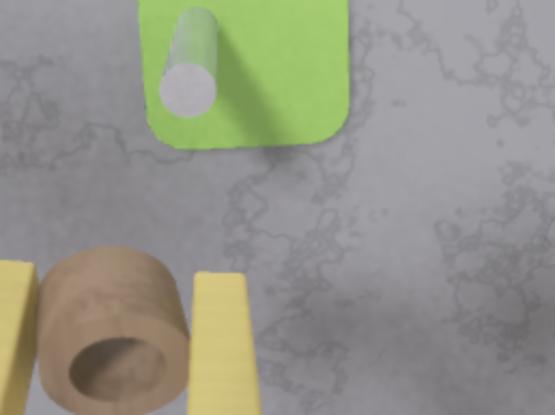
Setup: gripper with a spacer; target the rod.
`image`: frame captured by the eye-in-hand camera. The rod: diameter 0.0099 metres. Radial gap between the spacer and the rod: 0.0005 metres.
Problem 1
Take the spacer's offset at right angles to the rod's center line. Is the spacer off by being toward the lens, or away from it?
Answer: Away from the lens, 13 mm.

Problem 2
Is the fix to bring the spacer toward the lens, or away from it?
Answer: Toward the lens, 13 mm.

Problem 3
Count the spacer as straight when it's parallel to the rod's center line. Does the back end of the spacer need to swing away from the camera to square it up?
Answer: No

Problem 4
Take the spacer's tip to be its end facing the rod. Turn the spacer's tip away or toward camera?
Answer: away

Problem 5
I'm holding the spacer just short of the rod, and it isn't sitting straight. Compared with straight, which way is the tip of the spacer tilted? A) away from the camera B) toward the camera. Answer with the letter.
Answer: B

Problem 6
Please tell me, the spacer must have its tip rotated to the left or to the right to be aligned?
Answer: To the right.

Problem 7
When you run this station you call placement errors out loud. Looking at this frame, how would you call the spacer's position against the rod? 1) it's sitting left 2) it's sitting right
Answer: 1

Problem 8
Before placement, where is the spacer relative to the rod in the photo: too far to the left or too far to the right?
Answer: It's too far to the left.
